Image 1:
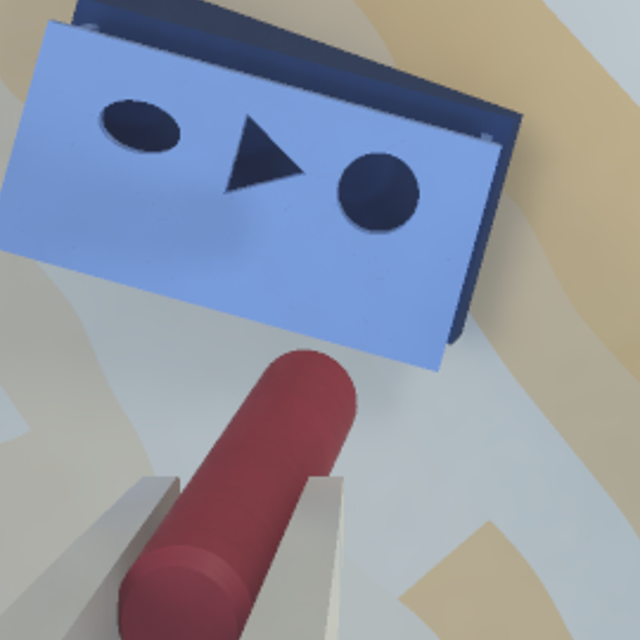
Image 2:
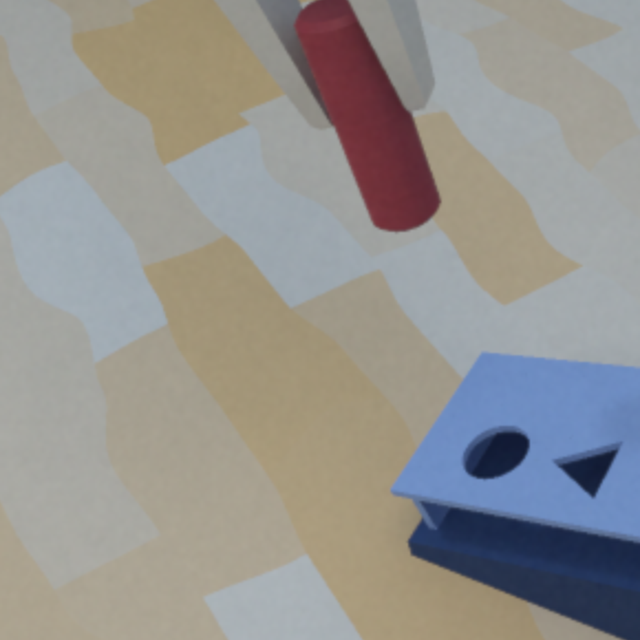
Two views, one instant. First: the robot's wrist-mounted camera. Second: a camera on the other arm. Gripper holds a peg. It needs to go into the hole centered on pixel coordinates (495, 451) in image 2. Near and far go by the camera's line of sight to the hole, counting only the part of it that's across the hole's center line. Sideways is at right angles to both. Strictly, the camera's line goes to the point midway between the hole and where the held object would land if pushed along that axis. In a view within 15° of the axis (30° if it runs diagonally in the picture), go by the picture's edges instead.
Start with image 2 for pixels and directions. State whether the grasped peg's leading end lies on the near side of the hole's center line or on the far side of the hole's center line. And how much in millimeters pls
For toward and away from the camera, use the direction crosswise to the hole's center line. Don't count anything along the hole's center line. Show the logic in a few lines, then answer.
Image 2: tip at (407, 214), hole at (495, 451)
Image 1: tip at (309, 396), hole at (377, 193)
Let g be the gap along the axis, d the offset away from image 2's camera, and s the offset to the right in image 2
s ≈ 7.5 mm
In image 2 it looks 64.5 mm out along the axis: 0.74 g + 0.67 d - 0.01 s = 64.5
In image 1 it looks 3.1 mm across the axis (right is positive): 0.81 d - 0.59 s = 3.1
Solving: g = 78.9 mm, d = 9.3 mm
=> Far side, 9.3 mm
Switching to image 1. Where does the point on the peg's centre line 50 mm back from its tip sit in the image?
(196, 596)
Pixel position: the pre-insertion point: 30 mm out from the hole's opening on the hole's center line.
(360, 235)
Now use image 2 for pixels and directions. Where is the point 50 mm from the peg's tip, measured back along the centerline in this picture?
(339, 29)
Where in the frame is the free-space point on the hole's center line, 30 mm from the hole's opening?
(459, 381)
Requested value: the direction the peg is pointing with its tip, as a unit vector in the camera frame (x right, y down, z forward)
[0.20, 0.71, 0.68]
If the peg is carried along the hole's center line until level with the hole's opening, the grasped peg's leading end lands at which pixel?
(509, 422)
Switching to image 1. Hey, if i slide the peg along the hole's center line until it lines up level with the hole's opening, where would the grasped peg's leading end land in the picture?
(371, 239)
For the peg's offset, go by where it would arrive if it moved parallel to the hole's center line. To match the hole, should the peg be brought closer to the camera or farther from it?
Closer
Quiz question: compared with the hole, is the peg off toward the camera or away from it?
Away from it
